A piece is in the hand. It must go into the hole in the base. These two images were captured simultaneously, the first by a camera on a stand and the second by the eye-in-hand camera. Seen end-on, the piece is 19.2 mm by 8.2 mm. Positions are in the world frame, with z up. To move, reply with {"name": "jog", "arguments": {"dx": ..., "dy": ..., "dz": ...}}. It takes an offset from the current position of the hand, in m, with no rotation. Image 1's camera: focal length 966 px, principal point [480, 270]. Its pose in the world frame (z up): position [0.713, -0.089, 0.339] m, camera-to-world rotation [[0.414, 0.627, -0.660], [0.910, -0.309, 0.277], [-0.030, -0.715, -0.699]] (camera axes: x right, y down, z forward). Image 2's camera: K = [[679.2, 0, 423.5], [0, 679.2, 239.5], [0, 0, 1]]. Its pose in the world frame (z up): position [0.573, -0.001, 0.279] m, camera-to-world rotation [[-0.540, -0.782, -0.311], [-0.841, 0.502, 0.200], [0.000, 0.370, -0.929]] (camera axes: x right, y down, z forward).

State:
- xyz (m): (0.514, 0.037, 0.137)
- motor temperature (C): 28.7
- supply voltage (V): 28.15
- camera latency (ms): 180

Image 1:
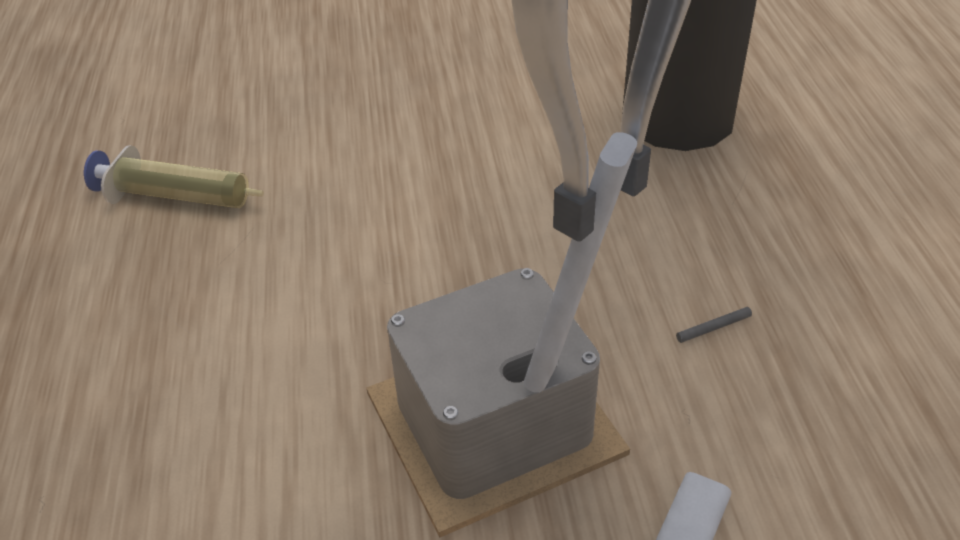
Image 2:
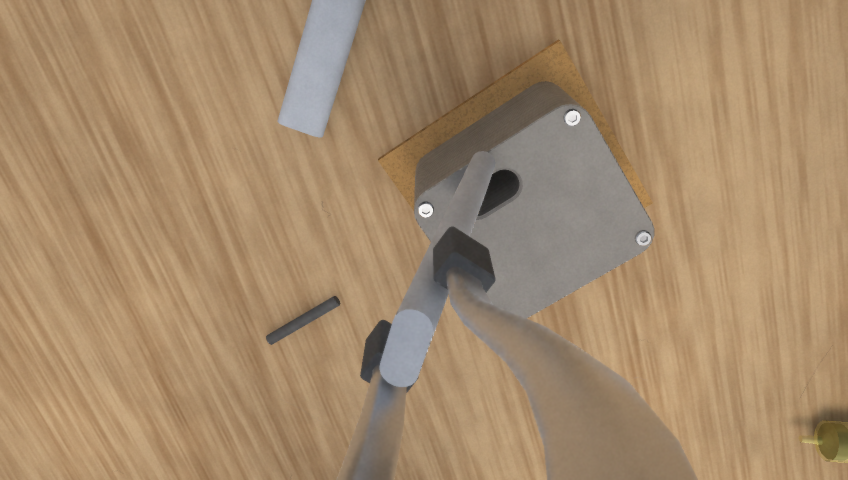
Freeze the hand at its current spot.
{"name": "jog", "arguments": {"dx": 0.000, "dy": 0.000, "dz": 0.000}}

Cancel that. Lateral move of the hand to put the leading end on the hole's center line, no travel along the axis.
{"name": "jog", "arguments": {"dx": -0.008, "dy": 0.000, "dz": 0.000}}
